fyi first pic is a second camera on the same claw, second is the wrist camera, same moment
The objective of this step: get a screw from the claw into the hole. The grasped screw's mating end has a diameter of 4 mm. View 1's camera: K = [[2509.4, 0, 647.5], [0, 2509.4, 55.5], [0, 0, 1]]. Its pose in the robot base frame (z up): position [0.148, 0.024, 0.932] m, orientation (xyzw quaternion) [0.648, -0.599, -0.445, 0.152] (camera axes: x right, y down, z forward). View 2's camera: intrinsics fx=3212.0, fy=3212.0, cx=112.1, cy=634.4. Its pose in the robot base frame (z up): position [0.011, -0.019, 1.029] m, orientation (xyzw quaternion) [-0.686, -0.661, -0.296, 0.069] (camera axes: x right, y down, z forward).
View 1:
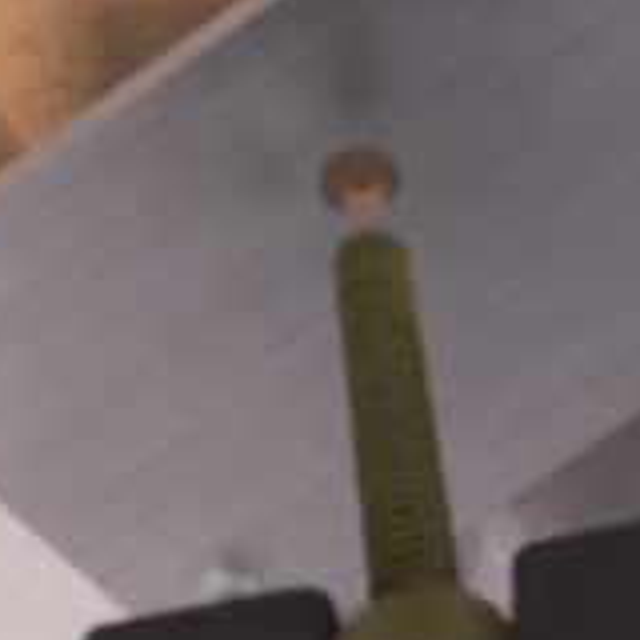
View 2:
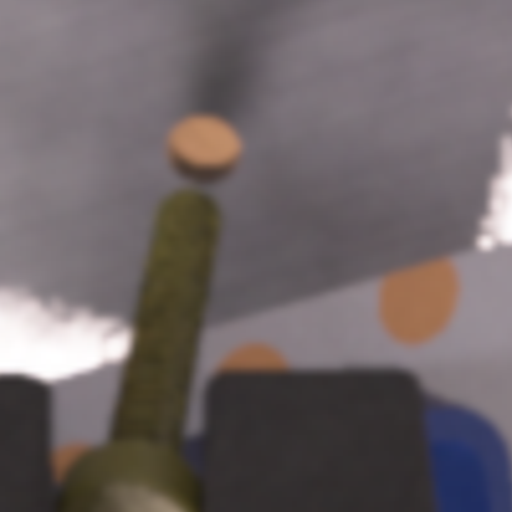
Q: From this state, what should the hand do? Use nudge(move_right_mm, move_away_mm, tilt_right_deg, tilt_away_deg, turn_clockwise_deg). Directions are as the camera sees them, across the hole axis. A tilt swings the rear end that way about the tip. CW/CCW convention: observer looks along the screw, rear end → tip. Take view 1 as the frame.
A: nudge(0.0, 0.1, 0, 0, 0)
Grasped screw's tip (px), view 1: (370, 258)
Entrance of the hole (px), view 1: (359, 181)
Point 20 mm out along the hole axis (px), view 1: (391, 409)
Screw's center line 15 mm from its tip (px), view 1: (395, 441)
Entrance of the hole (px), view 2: (203, 151)
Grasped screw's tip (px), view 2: (189, 215)
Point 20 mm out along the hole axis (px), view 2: (167, 326)
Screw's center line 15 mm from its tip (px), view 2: (162, 353)
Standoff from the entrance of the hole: 7.6 mm
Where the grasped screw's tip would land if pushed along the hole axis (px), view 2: (202, 153)
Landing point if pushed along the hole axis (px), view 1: (359, 179)
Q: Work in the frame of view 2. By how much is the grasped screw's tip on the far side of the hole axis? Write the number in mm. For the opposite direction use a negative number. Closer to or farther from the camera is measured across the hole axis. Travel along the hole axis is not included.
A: 0.1
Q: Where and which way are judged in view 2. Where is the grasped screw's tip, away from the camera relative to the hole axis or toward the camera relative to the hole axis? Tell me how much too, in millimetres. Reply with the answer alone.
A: 0.1 mm away
